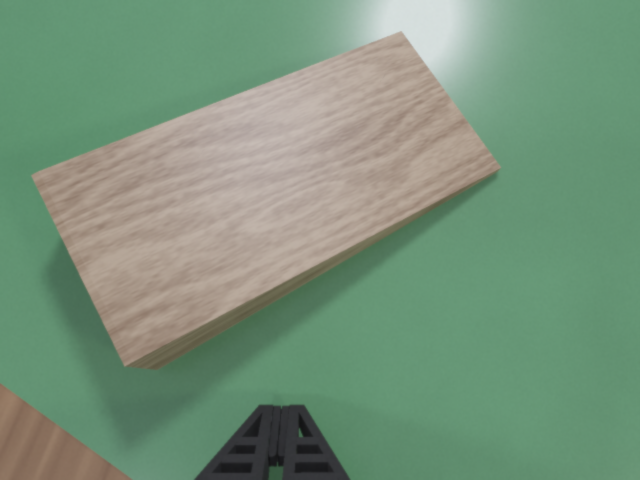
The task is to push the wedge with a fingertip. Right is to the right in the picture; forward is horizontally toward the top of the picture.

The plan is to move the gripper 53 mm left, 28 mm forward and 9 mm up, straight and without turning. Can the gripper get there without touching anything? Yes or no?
No
